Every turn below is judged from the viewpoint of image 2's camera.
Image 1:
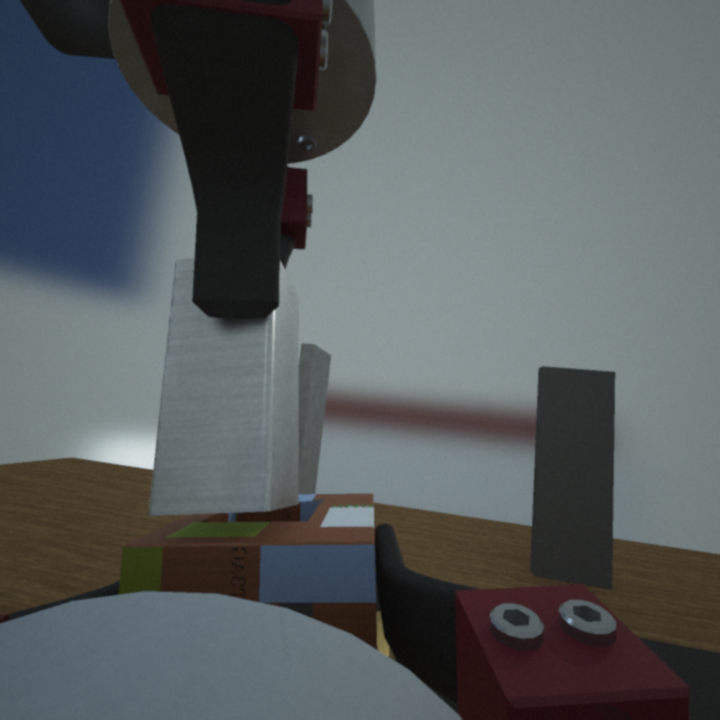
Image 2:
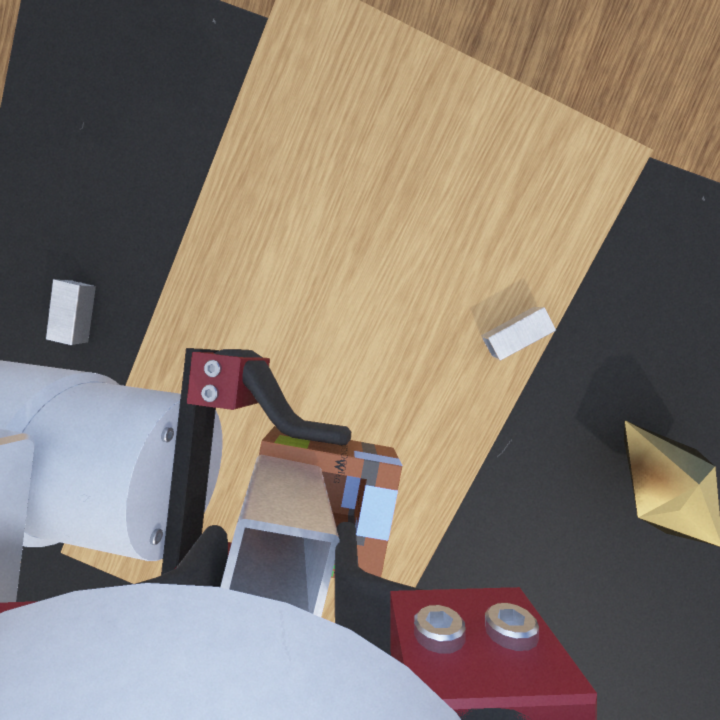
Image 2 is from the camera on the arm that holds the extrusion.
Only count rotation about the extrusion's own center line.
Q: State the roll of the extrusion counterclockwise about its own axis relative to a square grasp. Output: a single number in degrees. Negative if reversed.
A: -15

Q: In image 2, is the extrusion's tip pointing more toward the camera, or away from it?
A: away
